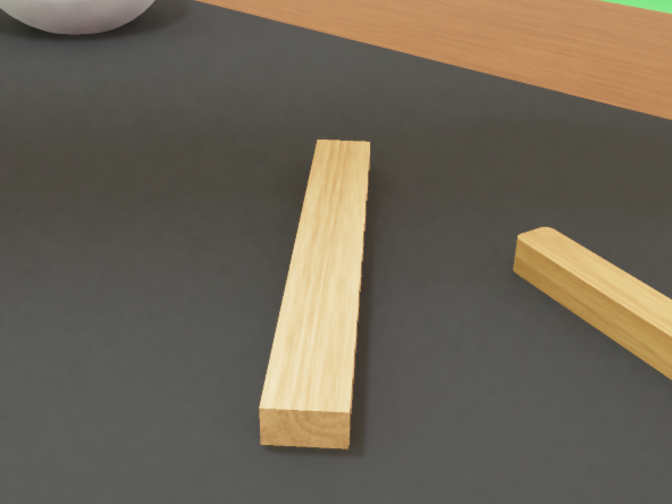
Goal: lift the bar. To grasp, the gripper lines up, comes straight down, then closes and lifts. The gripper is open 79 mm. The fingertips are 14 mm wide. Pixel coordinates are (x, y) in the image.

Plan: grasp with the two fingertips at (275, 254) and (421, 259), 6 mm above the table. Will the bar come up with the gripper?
Yes.
